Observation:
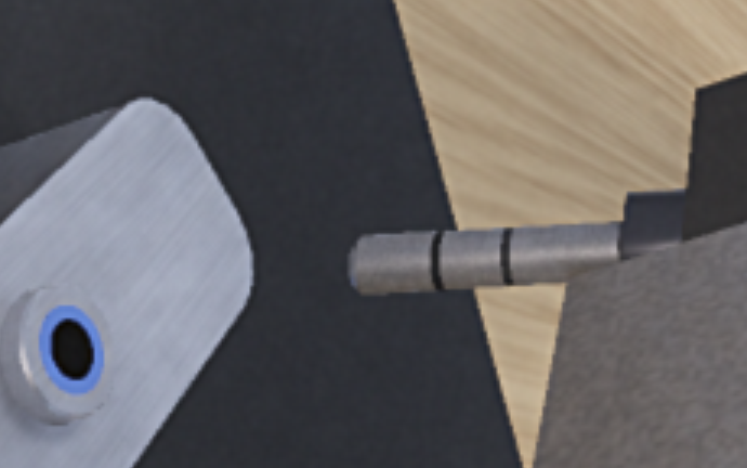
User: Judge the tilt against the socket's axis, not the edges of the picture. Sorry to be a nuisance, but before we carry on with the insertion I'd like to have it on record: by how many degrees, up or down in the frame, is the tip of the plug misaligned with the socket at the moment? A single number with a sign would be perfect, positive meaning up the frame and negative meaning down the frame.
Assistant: +15°
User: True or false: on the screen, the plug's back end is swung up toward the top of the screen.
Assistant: False
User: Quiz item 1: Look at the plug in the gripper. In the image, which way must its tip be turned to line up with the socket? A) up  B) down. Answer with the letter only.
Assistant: B
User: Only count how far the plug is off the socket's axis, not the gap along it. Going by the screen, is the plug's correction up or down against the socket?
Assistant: The correction is up on the screen.
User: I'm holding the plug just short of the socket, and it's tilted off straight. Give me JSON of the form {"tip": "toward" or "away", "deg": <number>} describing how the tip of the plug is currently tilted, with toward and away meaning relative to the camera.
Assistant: {"tip": "toward", "deg": 10}
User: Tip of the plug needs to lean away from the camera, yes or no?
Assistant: Yes
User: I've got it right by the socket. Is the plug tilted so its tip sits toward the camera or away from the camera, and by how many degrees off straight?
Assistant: Tip toward the camera, 10°
